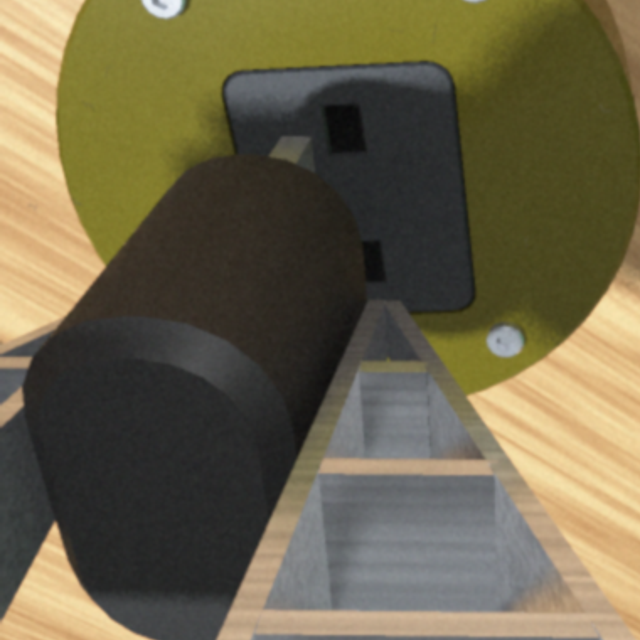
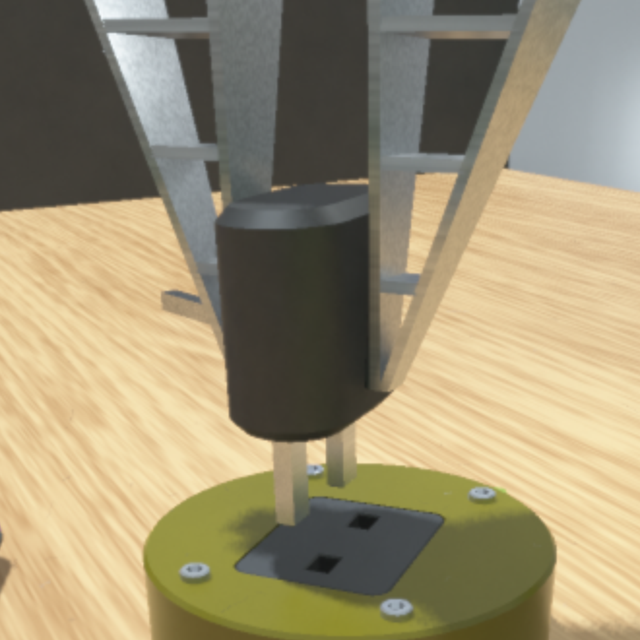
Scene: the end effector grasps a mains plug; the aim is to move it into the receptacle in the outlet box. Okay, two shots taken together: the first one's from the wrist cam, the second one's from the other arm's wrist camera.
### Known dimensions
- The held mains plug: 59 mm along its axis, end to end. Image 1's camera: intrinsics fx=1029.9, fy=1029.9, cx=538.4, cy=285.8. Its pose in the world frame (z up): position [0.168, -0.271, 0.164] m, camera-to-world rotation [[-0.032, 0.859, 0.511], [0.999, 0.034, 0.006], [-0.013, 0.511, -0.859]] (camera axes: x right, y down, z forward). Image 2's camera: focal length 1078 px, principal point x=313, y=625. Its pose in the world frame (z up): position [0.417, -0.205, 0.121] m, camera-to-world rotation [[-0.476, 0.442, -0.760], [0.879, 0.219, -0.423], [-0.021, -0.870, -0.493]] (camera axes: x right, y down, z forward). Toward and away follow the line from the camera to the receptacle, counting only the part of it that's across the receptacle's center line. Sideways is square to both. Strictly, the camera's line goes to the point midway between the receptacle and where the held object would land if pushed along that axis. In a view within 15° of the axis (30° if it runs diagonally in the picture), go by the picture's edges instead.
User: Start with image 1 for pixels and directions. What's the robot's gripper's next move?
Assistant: Roll the mains plug 4.0° anticlockwise, as seen from its rear end. Shift the mains plug 0.0047 m to the right and 0.0028 m toward the viewer. Then guide it straight in.
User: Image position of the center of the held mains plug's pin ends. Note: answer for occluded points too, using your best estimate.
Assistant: x=308, y=228
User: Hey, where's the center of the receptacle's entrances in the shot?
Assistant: x=355, y=199
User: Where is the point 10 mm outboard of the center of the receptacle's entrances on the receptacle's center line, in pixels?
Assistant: x=343, y=230
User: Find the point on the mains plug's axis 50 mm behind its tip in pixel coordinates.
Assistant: x=195, y=454
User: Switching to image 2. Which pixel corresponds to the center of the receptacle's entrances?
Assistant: x=343, y=541
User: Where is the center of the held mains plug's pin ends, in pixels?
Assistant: x=318, y=501
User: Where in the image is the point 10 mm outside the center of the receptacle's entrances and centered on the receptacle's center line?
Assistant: x=343, y=496
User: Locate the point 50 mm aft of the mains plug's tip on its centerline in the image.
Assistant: x=309, y=247
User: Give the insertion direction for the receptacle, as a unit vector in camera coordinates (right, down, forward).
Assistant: [0.02, 0.87, 0.49]
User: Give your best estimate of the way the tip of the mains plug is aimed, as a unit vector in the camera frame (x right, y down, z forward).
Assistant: [0.04, 0.88, 0.48]
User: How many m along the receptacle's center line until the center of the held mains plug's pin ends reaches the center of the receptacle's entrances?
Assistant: 0.0083 m
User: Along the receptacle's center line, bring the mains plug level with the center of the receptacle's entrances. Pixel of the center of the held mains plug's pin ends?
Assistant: x=319, y=537
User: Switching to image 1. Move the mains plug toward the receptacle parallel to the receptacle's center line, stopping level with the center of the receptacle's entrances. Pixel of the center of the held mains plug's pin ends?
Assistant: x=319, y=202
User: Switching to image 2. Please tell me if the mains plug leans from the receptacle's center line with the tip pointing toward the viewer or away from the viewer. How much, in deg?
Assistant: toward, 0.8°
